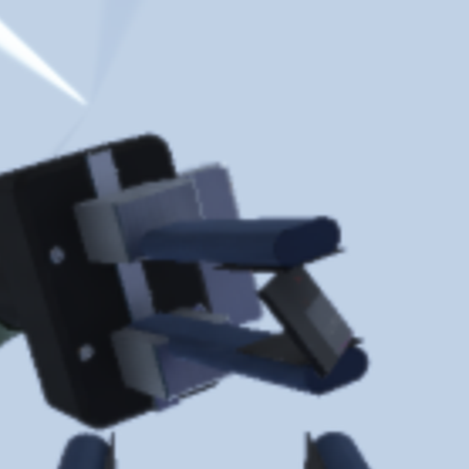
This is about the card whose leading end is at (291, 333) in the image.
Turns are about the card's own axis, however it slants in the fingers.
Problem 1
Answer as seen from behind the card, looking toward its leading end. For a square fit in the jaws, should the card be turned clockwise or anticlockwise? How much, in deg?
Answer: Anticlockwise, 25°
